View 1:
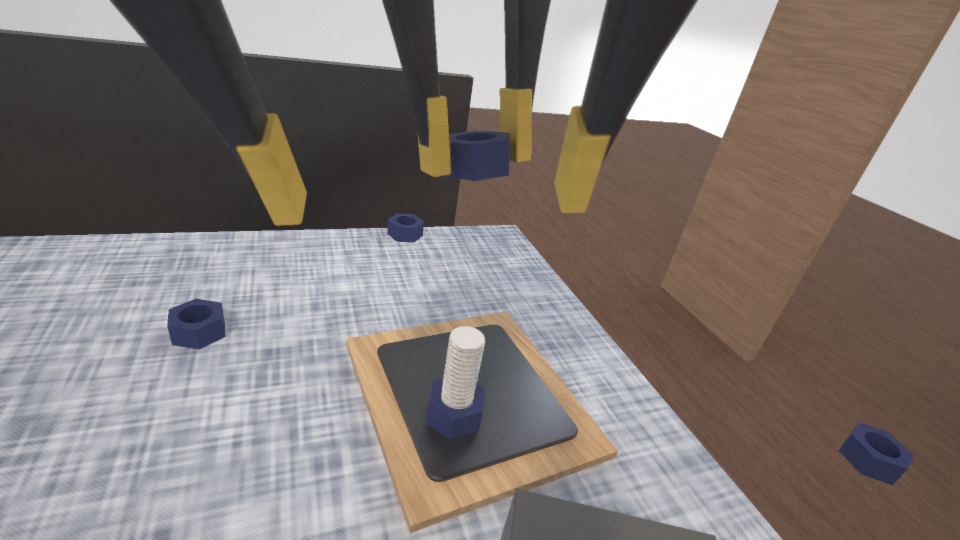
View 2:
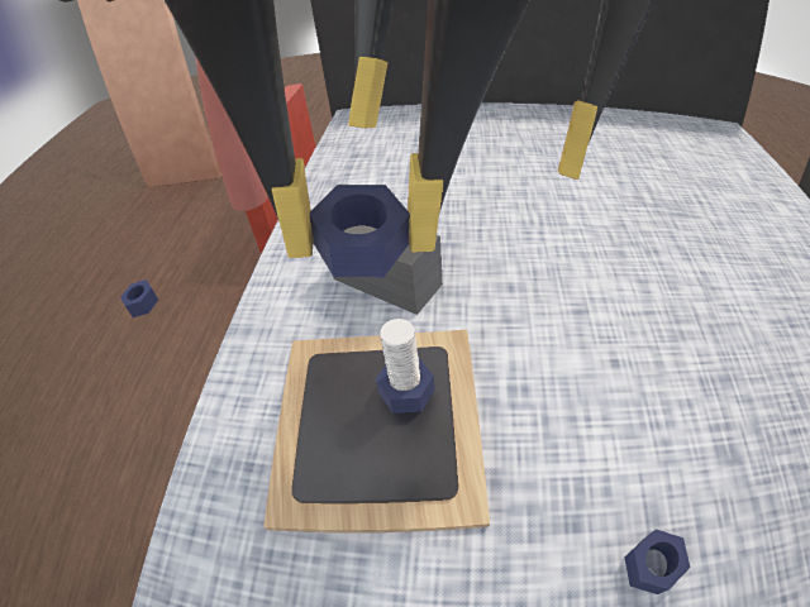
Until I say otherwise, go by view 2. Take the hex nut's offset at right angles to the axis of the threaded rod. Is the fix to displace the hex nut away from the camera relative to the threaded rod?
Yes
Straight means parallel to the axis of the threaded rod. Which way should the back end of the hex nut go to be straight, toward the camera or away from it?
Away from the camera, by 10°.
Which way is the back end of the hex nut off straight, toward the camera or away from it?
Toward the camera, by 10°.
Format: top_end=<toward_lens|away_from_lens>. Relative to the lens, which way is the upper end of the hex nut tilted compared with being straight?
top_end=toward_lens
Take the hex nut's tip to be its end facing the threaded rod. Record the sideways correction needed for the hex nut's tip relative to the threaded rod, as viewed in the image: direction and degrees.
Right, 6°
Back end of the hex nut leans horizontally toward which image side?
Right
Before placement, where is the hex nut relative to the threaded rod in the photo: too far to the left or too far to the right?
It's too far to the left.
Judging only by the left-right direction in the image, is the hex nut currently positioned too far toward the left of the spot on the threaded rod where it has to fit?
Yes
